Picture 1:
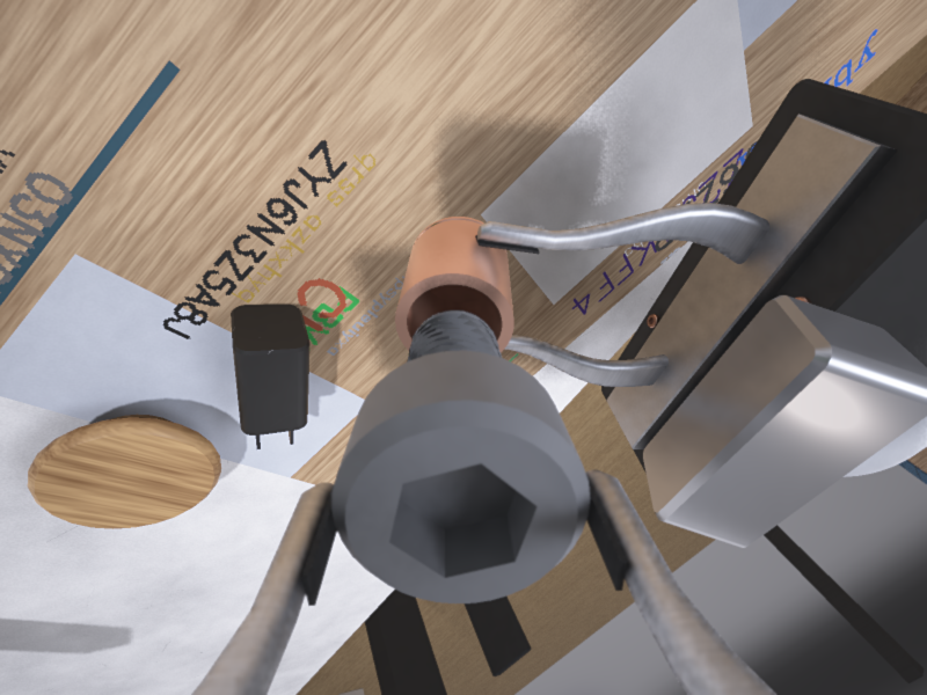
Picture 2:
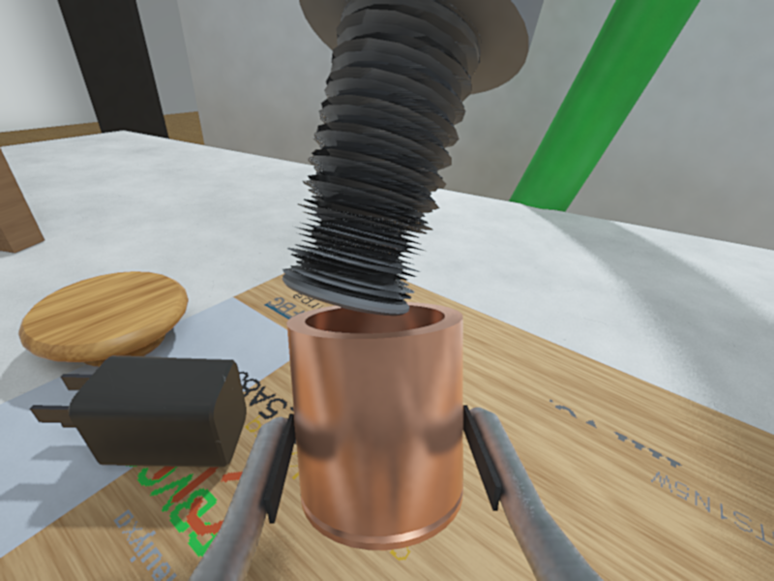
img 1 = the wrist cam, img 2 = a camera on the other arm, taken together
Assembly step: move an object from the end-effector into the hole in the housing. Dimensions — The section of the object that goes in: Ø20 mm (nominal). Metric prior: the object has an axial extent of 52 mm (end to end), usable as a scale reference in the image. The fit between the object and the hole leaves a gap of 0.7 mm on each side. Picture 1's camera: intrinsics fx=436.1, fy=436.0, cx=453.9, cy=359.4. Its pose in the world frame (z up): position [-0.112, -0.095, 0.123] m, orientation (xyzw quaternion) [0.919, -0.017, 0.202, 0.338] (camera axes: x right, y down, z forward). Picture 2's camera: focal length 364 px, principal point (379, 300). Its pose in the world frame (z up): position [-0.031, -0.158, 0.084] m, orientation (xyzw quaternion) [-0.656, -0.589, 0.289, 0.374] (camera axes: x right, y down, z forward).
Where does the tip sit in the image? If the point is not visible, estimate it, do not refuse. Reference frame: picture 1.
(454, 350)
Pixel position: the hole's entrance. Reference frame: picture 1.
(454, 325)
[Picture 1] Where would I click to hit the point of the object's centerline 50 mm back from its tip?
(461, 512)
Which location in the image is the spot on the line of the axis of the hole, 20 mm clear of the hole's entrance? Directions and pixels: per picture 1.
(449, 388)
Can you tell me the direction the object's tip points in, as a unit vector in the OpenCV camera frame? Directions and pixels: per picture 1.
[-0.02, -0.41, 0.91]
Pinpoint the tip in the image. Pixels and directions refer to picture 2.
(345, 297)
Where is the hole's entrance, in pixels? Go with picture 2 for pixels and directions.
(374, 316)
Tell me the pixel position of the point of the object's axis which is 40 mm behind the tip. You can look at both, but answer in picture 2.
(418, 12)
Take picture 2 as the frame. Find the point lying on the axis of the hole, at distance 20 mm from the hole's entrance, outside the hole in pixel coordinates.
(369, 181)
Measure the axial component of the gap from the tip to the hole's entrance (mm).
3.3 mm
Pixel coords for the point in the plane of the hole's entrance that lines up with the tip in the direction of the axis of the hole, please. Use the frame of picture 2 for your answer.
(347, 318)
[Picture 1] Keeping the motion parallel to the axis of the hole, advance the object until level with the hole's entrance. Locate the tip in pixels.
(454, 341)
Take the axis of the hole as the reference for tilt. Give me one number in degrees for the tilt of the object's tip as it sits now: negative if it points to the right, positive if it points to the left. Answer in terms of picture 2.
+17°
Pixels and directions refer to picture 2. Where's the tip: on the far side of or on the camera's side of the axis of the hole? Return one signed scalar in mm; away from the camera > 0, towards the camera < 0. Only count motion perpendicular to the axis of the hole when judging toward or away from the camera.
-0.9
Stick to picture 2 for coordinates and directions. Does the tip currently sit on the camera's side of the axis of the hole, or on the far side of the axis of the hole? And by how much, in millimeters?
Camera's side, 0.9 mm
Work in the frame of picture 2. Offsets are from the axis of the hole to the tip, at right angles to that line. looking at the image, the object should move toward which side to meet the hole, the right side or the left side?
the right side
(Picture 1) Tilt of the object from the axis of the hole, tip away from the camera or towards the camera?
Away
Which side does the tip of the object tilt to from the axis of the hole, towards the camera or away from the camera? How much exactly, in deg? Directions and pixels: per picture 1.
Away, 17°
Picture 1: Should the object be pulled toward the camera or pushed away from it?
pulled
